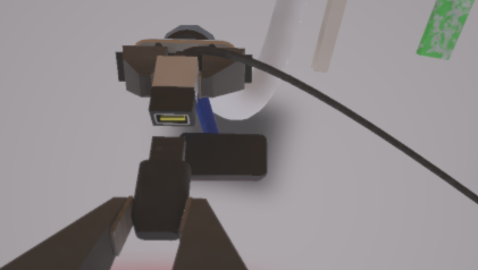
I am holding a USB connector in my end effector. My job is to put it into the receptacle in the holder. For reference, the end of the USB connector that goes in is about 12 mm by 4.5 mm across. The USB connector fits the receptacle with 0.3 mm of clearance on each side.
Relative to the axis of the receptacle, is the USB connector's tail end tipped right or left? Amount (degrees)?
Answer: 0 degrees

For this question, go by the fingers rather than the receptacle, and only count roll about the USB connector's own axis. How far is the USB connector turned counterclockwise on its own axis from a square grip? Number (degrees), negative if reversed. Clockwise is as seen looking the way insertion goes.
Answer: 0

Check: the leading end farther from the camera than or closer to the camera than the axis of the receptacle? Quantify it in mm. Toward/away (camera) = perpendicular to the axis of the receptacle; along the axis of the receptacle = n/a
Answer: Closer, 3.5 mm

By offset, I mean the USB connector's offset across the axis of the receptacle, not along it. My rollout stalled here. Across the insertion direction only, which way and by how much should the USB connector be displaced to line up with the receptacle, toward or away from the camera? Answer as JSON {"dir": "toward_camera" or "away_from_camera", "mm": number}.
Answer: {"dir": "away_from_camera", "mm": 3.5}

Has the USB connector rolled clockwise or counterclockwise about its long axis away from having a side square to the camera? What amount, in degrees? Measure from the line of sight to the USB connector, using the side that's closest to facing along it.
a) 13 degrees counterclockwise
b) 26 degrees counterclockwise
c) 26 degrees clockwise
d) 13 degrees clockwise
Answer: a

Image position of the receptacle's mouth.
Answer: (172, 119)

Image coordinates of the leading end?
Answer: (169, 139)

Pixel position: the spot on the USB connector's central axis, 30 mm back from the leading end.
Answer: (160, 211)

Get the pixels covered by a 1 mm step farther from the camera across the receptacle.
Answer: 1.6

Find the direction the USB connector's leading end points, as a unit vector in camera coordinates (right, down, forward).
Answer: [0.00, -0.88, 0.48]

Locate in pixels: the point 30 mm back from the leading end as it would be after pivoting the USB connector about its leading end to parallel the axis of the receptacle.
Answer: (160, 211)

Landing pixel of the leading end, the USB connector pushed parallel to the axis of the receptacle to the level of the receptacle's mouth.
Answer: (172, 113)
